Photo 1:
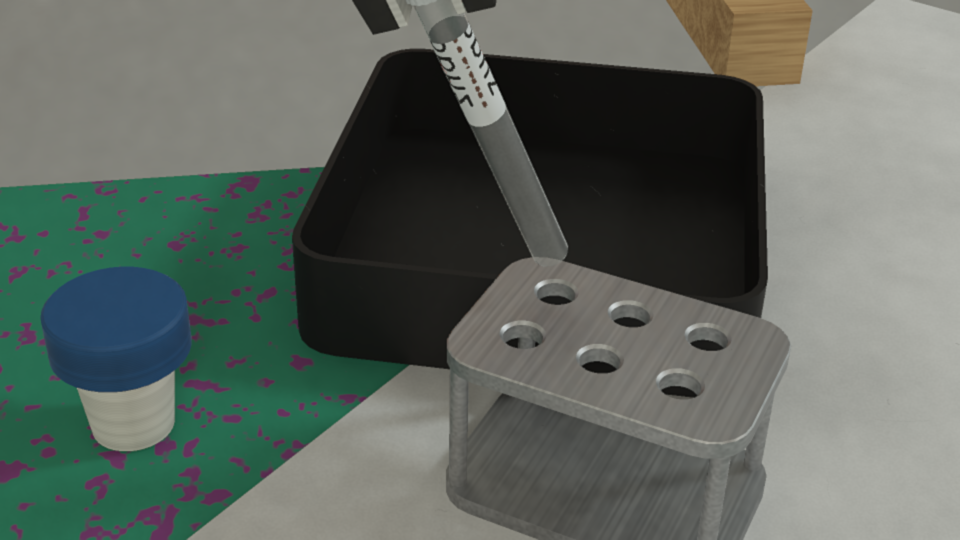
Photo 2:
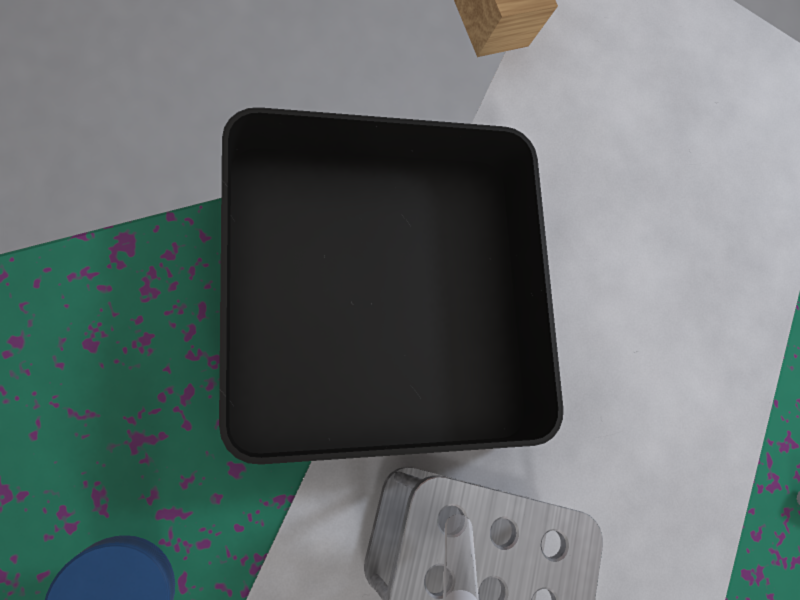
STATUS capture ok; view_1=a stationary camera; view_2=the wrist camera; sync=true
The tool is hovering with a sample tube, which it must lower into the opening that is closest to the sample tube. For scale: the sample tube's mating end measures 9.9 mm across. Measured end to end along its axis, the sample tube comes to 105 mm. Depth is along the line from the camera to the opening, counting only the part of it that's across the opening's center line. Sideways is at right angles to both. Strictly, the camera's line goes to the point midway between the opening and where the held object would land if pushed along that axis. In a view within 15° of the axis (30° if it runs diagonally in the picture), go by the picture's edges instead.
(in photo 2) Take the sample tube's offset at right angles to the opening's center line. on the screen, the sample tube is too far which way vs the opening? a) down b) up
a
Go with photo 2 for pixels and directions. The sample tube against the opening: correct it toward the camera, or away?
away
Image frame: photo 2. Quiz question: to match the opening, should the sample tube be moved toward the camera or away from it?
Away from it
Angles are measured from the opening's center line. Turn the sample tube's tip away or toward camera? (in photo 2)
toward
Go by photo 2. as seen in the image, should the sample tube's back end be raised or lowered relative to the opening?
it should be raised.
